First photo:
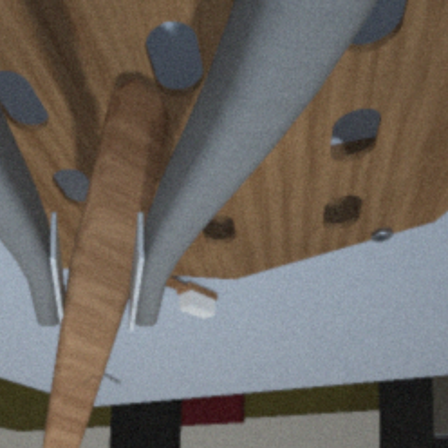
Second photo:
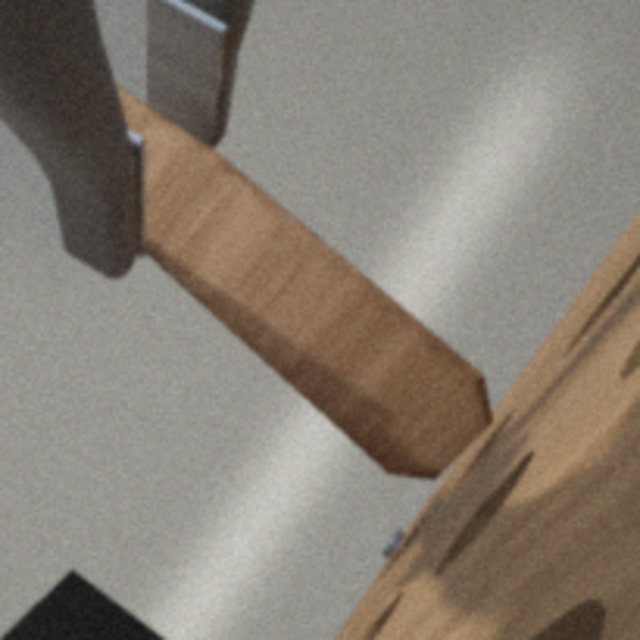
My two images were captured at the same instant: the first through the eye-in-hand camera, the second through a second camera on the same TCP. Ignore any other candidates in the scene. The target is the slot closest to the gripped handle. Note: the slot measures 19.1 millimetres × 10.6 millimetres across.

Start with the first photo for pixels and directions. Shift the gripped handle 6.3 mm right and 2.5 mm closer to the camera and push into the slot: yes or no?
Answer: No. Tilt the gripped handle's tail end 10° right, pivoting on its leading end. Turn it 43° clockwise, as seen from its tail end. Then make that move, and slide it straight in.

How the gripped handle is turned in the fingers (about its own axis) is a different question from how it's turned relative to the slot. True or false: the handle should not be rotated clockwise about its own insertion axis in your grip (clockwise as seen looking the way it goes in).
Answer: True
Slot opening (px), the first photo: (175, 62)
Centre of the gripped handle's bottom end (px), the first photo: (145, 92)
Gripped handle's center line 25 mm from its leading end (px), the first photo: (120, 197)
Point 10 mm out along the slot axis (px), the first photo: (173, 105)
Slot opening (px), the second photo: (481, 516)
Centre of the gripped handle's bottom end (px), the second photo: (464, 451)
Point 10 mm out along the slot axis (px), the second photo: (395, 461)
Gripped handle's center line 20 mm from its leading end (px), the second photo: (324, 329)
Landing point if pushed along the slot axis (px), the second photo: (504, 475)
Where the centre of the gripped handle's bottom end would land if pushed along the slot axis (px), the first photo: (145, 73)
